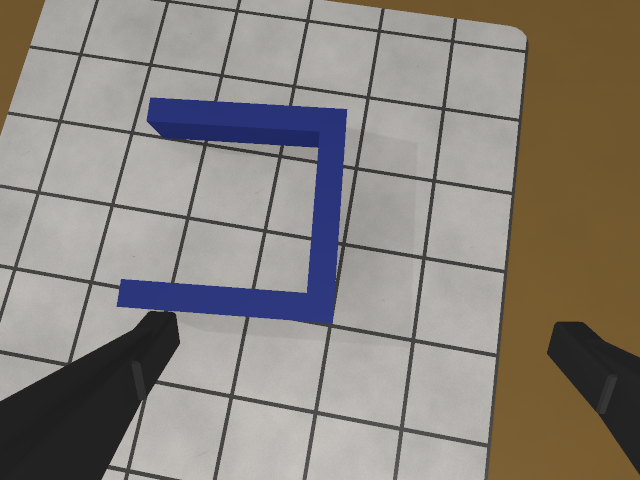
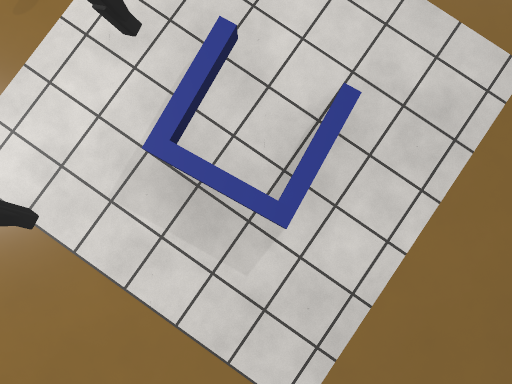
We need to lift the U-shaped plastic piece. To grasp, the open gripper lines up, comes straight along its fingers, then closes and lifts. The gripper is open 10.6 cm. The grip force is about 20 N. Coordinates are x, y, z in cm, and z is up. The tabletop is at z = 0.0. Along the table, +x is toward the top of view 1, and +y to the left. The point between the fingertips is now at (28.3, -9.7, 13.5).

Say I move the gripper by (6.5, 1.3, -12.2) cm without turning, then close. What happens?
It's held firmly, and lifts cleanly.

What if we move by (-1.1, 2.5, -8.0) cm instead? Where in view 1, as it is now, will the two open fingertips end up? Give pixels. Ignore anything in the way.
(190, 340) and (405, 345)

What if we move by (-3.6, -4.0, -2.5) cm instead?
(317, 433) and (636, 443)

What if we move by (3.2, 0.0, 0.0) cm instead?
(185, 221) and (538, 227)

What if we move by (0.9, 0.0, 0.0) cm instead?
(180, 298) and (546, 306)

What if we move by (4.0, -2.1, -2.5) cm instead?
(268, 214) and (559, 219)

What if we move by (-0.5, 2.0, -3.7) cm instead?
(164, 336) and (441, 343)
